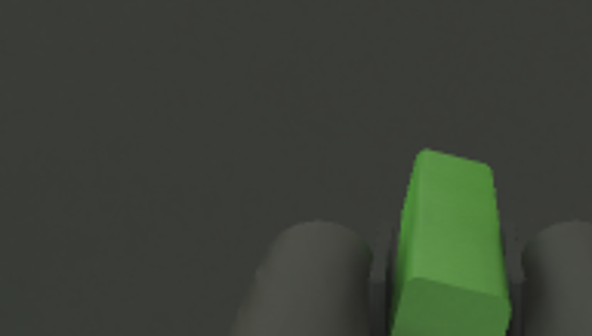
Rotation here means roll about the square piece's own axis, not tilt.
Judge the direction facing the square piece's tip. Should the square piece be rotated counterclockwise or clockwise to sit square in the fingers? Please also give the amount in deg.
clockwise, 14°
